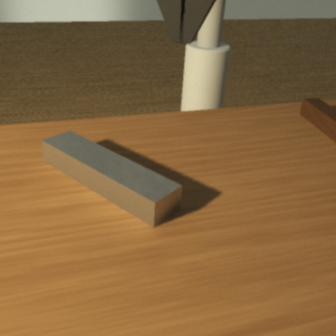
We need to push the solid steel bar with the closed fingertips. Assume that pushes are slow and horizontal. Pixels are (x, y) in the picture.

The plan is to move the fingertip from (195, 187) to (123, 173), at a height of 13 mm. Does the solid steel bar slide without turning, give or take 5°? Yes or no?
No
